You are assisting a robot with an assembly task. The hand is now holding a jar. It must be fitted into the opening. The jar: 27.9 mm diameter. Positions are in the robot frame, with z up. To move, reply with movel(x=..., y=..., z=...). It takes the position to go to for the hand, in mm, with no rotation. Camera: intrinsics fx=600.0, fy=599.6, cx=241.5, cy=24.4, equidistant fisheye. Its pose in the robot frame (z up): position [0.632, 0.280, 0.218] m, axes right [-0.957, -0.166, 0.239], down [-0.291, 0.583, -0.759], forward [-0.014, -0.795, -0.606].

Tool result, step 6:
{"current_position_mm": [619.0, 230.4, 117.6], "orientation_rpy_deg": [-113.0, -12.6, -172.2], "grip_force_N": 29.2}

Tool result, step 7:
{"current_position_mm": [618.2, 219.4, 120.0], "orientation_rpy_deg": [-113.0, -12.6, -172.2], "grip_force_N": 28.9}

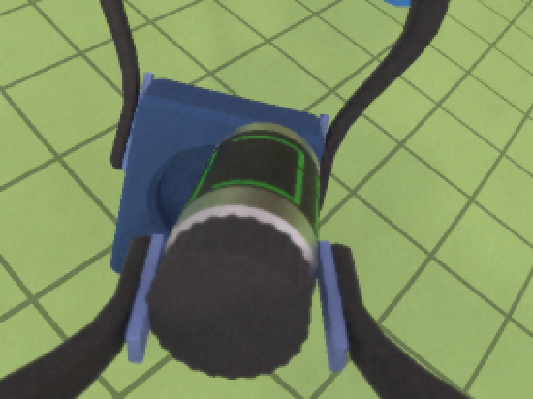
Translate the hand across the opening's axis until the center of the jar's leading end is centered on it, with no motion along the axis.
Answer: movel(x=627.0, y=225.6, z=105.8)

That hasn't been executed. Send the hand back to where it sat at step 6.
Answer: movel(x=619.0, y=230.4, z=117.6)

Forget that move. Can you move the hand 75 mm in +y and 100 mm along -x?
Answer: movel(x=518.2, y=294.4, z=120.0)
